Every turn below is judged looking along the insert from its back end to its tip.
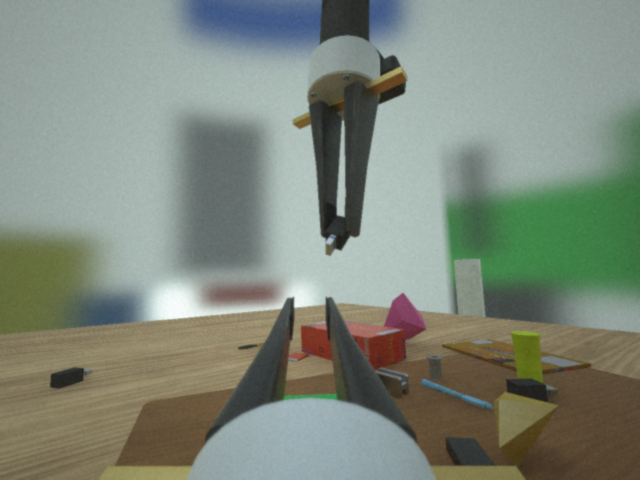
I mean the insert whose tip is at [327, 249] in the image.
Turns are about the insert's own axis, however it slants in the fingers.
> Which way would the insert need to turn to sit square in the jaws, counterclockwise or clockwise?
clockwise
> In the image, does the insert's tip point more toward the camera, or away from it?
toward
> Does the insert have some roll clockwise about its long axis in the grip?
no
